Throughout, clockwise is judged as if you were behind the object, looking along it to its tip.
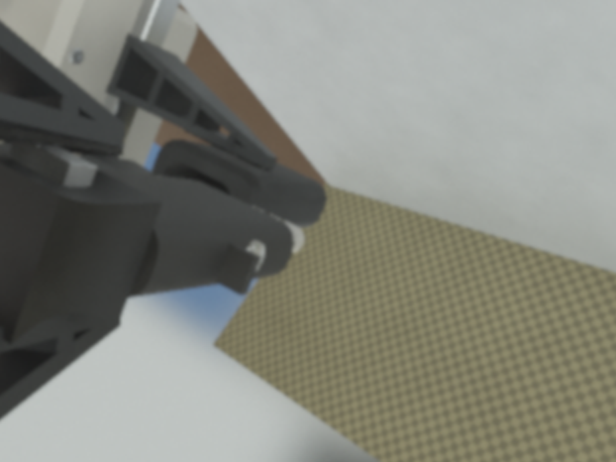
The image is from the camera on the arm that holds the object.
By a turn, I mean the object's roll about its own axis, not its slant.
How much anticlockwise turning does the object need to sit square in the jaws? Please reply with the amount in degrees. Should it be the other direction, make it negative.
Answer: 22
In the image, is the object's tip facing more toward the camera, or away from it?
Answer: Away
